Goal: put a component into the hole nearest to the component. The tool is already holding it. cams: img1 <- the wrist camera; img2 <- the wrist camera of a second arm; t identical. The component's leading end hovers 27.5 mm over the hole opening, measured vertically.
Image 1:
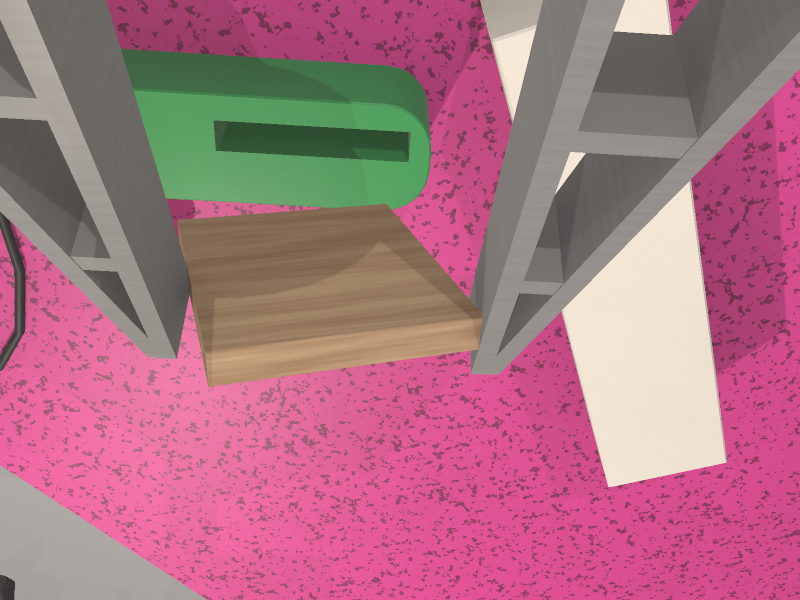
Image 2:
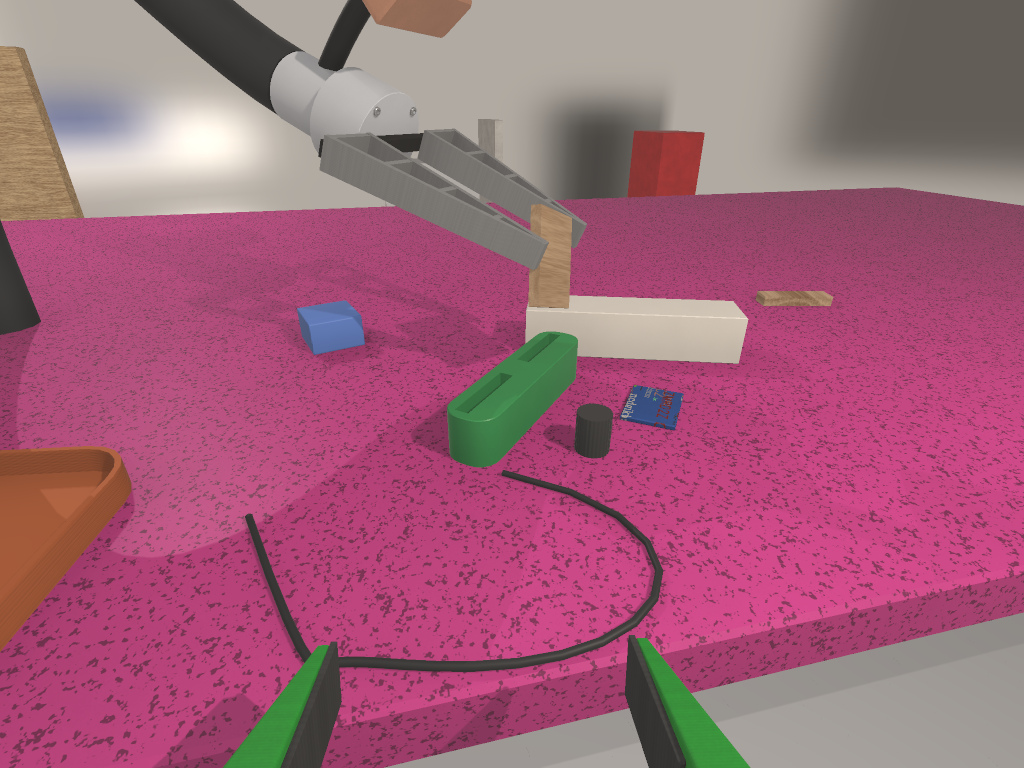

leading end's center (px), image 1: [286, 224]
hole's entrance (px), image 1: [312, 141]
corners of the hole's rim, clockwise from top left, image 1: [213, 120], [410, 132], [408, 162], [215, 150]
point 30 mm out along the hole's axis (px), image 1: [299, 201]
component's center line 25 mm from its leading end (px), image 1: [311, 273]
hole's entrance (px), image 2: [539, 346]
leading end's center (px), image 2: [549, 307]
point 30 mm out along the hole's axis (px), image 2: [541, 300]
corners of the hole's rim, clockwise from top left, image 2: [516, 359], [549, 333], [560, 335], [528, 362]
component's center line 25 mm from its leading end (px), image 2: [551, 264]
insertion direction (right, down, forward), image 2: [0.00, 0.89, 0.46]
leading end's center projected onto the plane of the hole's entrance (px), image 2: [548, 350]
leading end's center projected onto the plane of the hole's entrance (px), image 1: [299, 168]

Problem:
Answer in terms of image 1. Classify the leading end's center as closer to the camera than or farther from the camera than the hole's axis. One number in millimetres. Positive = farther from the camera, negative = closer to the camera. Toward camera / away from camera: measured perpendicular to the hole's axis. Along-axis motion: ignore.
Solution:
7.6

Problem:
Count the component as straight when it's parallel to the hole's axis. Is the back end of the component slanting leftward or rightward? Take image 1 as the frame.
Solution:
It slants rightward.

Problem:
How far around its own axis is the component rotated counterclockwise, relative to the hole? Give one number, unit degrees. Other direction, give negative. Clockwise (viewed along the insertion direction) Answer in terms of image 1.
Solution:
0

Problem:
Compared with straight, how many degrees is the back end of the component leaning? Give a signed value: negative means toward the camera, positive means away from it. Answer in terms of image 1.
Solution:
-12°

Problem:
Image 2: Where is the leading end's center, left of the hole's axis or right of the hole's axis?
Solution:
right

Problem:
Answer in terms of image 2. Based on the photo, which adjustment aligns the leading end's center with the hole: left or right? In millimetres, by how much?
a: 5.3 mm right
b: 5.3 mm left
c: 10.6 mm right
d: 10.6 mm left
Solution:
b
